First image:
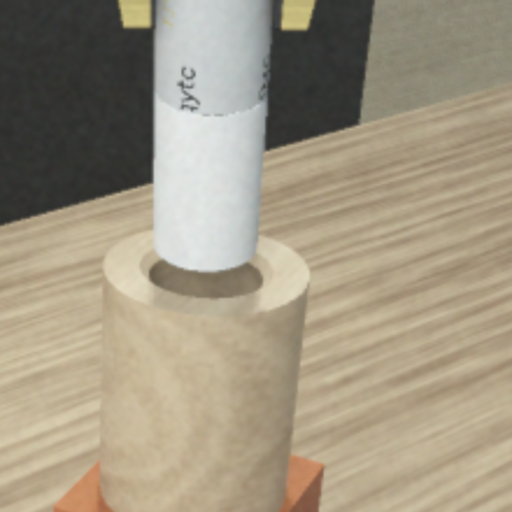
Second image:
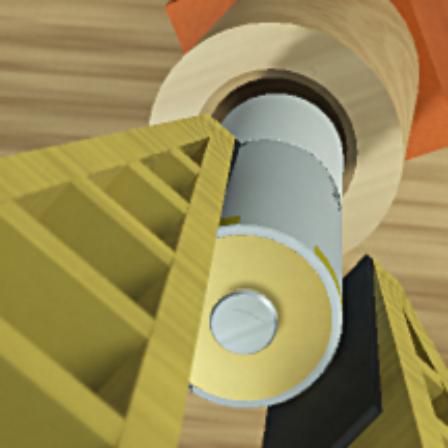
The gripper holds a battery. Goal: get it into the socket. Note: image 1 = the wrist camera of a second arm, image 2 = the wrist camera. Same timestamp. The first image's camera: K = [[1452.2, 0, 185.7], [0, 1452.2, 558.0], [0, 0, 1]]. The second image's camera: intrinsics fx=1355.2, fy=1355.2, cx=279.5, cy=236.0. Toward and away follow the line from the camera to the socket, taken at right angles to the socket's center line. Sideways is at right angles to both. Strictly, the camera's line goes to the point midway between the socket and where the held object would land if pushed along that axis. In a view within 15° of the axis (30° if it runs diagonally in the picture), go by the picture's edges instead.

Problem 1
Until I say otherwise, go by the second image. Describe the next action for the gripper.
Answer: Tilt the battery's tail end 3° to the left and 6° further from the camera, pivoting on its tip. Shift the battery 1 mm to the left and 1 mm further from the camera. Then slide it straight in.
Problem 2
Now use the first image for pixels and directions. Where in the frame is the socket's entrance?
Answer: (206, 268)
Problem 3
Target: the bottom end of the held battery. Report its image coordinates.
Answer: (205, 245)
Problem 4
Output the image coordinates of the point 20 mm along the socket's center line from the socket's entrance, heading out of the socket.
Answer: (213, 160)
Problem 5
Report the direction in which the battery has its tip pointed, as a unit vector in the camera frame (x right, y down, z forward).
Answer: [-0.02, 0.73, 0.68]
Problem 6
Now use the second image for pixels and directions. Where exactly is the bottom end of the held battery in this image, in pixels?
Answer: (277, 158)
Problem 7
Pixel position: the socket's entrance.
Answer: (274, 150)
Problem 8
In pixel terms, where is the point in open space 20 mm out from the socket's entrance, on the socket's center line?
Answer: (251, 195)
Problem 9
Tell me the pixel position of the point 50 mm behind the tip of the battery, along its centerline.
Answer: (254, 269)
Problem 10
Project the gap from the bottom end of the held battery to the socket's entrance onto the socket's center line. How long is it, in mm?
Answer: 5 mm
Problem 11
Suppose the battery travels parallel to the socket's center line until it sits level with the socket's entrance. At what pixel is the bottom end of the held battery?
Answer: (282, 147)
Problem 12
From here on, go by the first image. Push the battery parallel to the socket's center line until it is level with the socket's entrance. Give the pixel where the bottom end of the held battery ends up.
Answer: (203, 270)
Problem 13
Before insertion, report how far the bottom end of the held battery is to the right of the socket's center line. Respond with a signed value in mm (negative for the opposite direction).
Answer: -1
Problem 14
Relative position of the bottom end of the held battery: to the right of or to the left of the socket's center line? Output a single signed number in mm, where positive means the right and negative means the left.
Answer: -1
